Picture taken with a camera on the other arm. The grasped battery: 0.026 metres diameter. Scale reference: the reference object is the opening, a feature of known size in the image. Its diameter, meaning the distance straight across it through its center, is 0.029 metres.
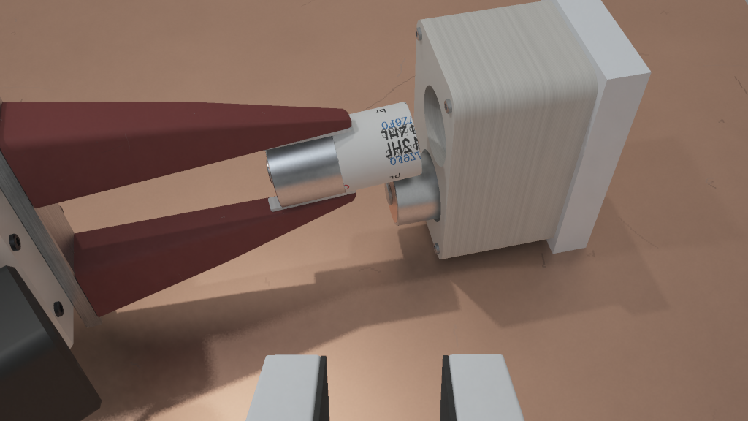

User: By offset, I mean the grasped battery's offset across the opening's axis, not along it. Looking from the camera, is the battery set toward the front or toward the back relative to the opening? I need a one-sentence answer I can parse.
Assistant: It is set toward the front.
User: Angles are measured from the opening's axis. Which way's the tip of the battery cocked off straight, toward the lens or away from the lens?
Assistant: Toward
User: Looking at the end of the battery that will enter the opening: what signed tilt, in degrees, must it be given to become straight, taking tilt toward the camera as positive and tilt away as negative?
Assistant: -4°
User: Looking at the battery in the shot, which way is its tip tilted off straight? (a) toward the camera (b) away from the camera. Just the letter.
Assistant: a
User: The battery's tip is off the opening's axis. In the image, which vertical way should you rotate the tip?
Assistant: Down
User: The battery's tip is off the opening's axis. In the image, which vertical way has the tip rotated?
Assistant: Up
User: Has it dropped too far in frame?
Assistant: Yes
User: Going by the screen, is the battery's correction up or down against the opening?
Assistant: The correction is up on the screen.
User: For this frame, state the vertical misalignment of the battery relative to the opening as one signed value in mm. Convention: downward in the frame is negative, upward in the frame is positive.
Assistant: -2.9 mm
